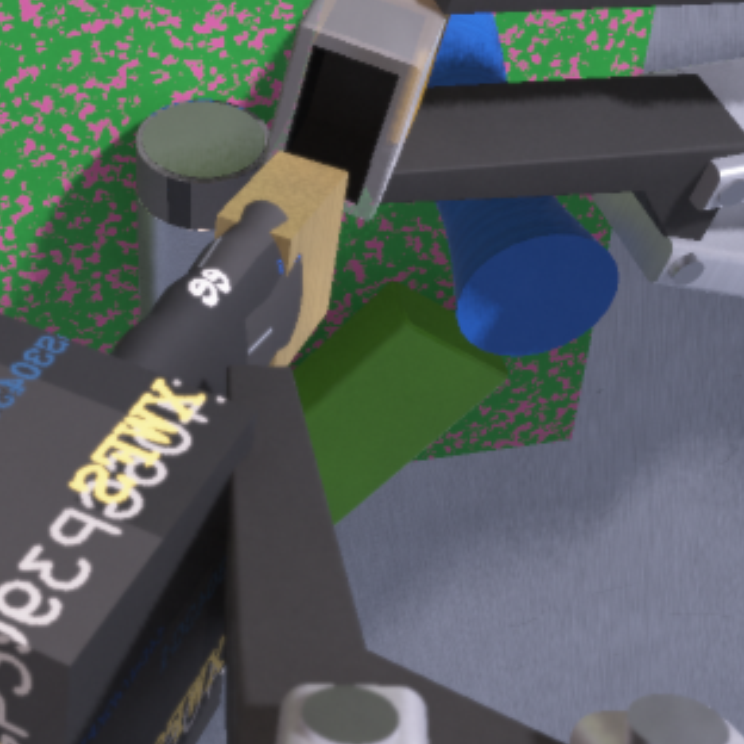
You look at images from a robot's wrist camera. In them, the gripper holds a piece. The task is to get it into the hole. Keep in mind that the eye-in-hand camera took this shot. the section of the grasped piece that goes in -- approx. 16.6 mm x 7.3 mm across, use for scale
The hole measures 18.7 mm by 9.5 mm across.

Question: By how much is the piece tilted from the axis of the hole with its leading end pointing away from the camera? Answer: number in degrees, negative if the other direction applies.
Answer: 8
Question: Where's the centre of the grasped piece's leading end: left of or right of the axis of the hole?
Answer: Right
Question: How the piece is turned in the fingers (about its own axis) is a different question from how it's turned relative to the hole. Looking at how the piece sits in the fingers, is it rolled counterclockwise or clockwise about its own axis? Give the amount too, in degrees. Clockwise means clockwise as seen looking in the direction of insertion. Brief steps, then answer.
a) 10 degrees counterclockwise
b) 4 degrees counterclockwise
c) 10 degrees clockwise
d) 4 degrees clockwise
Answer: Across its leading end, its midline runs from (274, 219) to (338, 240)
Square in the fingers, that would run from (274, 221) to (338, 237)
So it's rolled about 4° clockwise
Answer: d
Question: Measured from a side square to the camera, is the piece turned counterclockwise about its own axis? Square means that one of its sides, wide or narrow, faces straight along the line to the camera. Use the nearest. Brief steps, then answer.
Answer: Across its leading end, its midline runs from (274, 219) to (338, 240)
Square to the camera, that would run from (279, 207) to (332, 251)
So it's rolled about 27° counterclockwise
Answer: Yes
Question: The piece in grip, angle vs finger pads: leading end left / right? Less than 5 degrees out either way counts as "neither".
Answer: Right
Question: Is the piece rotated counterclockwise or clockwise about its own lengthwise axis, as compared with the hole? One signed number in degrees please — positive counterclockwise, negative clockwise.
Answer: 9
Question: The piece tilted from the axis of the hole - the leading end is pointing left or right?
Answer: Right
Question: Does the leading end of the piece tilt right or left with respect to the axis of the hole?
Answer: Right
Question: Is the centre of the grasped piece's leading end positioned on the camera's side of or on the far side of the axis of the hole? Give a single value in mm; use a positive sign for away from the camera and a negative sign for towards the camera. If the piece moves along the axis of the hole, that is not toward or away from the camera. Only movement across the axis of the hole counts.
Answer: 1.4
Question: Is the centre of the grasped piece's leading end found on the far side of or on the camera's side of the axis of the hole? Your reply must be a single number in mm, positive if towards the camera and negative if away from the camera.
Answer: -1.4
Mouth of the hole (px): (335, 127)
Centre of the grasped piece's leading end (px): (306, 229)
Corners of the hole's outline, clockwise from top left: (313, 44), (399, 75), (357, 204), (277, 174)
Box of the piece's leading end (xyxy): [266, 151, 348, 304]
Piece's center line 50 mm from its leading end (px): (45, 540)
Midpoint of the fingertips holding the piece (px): (22, 447)
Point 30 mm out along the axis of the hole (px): (246, 313)
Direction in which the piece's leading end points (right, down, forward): [0.45, -0.40, 0.80]
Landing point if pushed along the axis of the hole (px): (346, 143)
